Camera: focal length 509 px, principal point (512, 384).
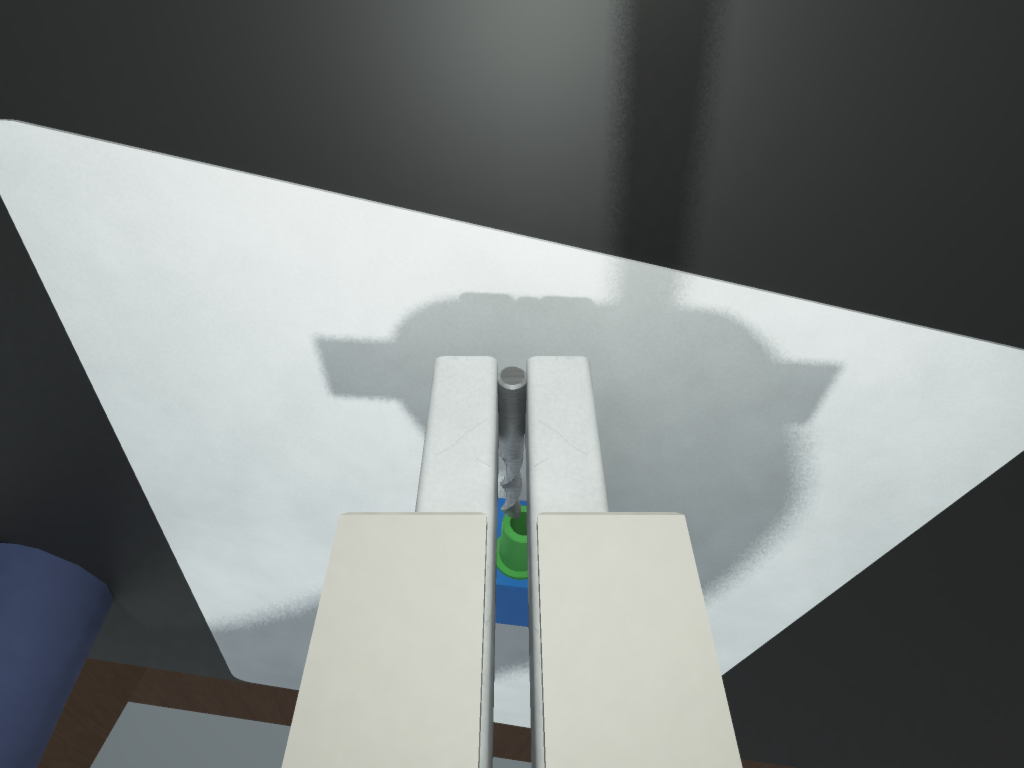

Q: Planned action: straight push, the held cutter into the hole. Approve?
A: No. Swing the held cutter's tail end 2 degrees right and 10 degrees farther from the camera, pivoting on its leading end. Move the held cutter 4.4 mm right and 1.5 mm closer to the camera. Then guide it straight in.
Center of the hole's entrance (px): (523, 523)
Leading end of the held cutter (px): (510, 512)
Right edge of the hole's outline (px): (537, 525)
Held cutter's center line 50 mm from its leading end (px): (511, 417)
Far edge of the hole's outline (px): (525, 511)
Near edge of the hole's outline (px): (522, 534)
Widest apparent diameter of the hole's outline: 27 px
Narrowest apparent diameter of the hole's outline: 24 px
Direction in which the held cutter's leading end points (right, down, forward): [-0.01, 0.63, 0.78]
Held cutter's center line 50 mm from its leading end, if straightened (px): (525, 392)
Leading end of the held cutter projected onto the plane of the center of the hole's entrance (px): (510, 516)
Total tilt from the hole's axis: 10 degrees
